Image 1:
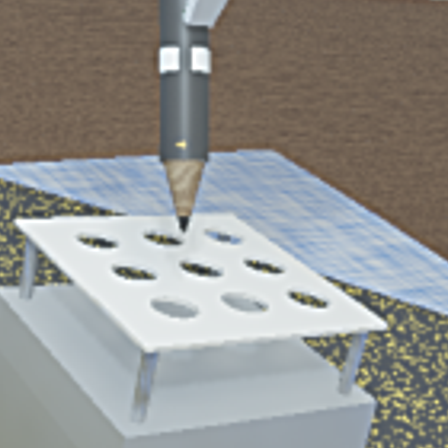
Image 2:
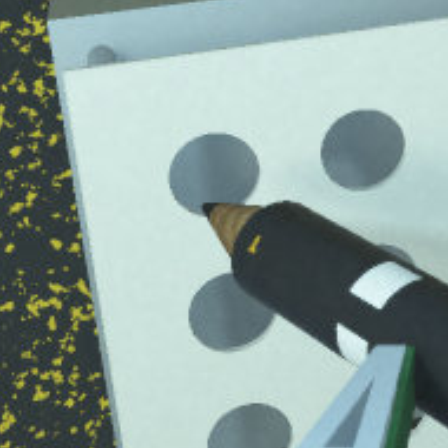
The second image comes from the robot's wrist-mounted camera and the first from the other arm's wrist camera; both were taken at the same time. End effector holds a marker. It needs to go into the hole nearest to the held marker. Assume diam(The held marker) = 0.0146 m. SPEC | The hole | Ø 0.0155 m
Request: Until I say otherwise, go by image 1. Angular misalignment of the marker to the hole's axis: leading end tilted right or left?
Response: Right
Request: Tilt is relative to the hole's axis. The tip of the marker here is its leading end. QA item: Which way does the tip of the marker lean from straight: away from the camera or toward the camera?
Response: The tip leans 21° toward the camera.
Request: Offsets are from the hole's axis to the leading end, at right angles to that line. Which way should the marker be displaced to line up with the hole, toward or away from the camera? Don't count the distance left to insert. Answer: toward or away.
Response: away
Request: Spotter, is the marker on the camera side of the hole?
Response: Yes
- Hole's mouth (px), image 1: [174, 307]
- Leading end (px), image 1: [183, 233]
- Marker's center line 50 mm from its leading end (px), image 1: [184, 64]
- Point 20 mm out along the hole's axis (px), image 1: [187, 247]
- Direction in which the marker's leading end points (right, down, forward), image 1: [-0.01, 1.00, 0.06]
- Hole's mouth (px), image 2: [214, 175]
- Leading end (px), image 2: [206, 206]
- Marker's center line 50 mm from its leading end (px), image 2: [396, 322]
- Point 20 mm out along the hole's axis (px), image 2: [225, 216]
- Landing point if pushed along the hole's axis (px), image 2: [194, 154]
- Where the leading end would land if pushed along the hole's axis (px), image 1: [167, 312]
